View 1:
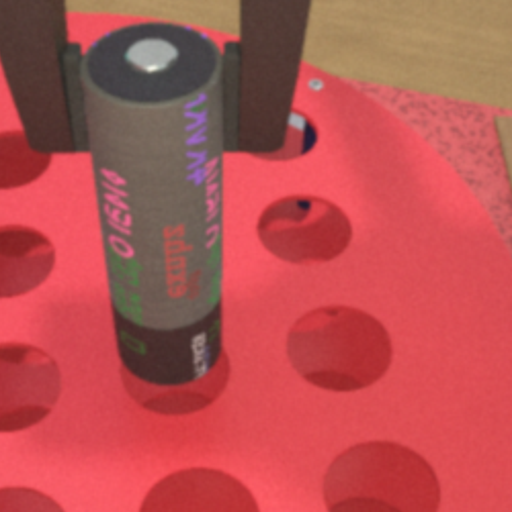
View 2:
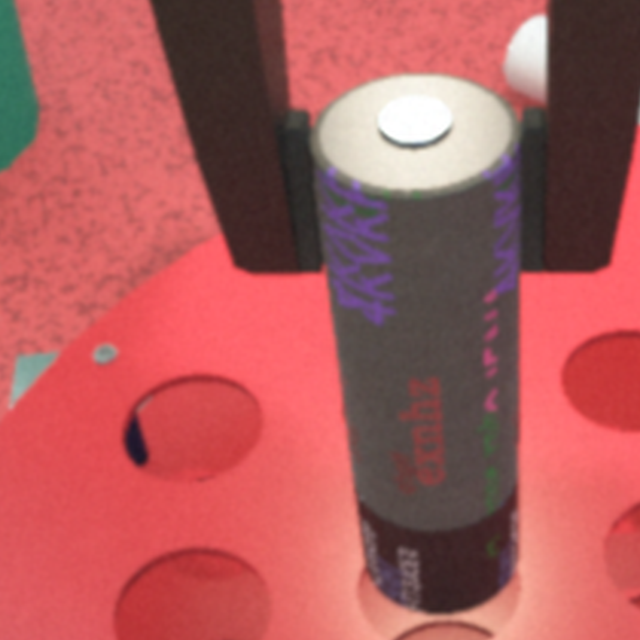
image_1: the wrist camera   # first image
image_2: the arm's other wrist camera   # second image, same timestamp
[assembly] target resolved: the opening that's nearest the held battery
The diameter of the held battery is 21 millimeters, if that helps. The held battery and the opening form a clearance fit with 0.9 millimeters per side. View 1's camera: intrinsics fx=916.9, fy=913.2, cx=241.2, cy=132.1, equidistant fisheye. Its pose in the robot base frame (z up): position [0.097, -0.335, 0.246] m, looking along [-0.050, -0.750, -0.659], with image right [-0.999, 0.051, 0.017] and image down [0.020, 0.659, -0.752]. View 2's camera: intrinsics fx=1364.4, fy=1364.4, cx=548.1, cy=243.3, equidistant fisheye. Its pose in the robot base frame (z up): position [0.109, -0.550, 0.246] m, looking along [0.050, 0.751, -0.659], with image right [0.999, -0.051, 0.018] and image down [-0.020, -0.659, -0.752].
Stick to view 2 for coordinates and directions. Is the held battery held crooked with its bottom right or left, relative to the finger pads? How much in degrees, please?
0°
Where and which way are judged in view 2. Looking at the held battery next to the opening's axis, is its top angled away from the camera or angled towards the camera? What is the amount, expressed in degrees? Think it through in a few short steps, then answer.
If it were straight, the held battery would be seen about 36° from end-on
It's seen about 36° from end-on
Its top leans 36 - 36 = 0°
Final answer: 0°
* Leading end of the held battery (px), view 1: (169, 343)
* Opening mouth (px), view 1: (175, 368)
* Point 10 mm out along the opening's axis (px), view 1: (173, 340)
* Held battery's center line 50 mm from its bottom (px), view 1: (157, 160)
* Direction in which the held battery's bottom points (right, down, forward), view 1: [-0.02, 0.75, 0.66]
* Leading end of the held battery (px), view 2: (441, 552)
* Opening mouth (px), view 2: (439, 587)
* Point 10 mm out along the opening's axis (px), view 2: (435, 545)
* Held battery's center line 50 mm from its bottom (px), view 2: (423, 279)
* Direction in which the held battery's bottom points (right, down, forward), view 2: [-0.02, 0.75, 0.66]
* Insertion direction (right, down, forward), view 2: [-0.02, 0.75, 0.66]
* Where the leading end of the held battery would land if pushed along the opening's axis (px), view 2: (444, 588)
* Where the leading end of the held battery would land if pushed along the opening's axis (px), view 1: (171, 367)
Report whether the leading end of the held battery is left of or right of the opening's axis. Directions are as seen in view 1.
Left
